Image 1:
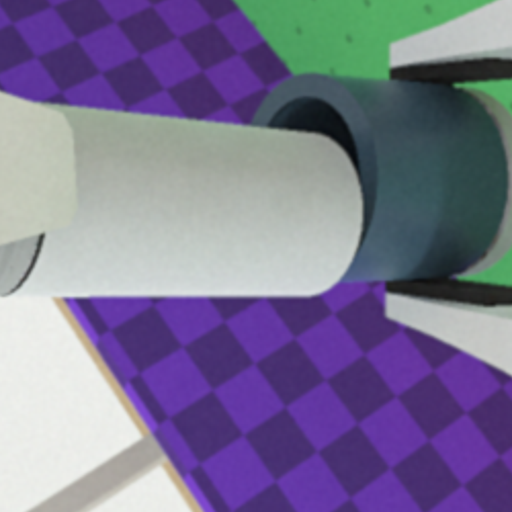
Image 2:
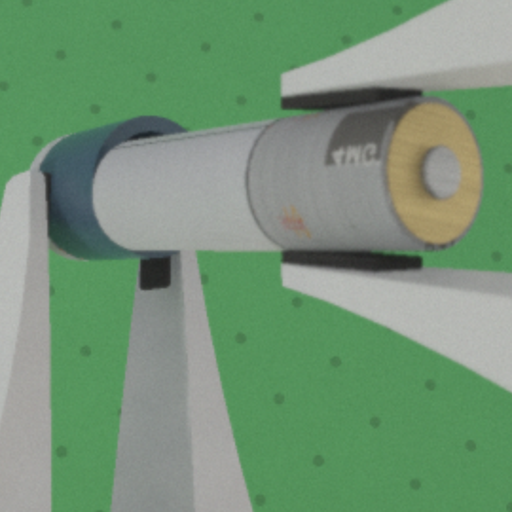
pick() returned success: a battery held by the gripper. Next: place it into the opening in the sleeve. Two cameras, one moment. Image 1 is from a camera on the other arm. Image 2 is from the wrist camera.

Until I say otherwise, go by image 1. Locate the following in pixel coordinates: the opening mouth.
(303, 178)

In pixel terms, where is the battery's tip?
(307, 214)

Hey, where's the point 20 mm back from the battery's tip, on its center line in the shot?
(181, 207)

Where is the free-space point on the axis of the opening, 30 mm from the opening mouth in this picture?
(106, 174)

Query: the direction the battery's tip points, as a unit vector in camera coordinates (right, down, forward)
[0.81, 0.07, 0.59]

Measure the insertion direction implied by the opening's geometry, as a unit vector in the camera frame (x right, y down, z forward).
[0.82, 0.02, 0.57]

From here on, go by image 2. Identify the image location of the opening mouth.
(154, 186)

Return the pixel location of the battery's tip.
(137, 195)

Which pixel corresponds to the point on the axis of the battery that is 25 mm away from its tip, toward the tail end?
(221, 189)

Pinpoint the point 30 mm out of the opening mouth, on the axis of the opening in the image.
(252, 171)

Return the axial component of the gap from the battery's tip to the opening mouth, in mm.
1.5

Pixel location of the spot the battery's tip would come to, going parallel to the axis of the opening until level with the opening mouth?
(133, 196)

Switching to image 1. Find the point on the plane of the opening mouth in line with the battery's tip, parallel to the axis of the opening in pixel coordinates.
(316, 214)

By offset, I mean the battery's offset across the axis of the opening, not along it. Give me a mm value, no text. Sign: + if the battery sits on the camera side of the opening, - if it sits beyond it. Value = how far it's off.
2.5

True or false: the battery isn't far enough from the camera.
True

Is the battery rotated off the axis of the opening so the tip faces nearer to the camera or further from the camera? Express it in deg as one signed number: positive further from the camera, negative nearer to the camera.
1

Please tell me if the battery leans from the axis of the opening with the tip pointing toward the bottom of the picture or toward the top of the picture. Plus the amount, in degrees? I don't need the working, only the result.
3° down

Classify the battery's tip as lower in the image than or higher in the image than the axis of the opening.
lower

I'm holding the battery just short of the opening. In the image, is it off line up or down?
down

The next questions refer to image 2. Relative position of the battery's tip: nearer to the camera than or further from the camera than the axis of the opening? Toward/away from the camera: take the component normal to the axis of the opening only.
nearer

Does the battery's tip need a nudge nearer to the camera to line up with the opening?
no
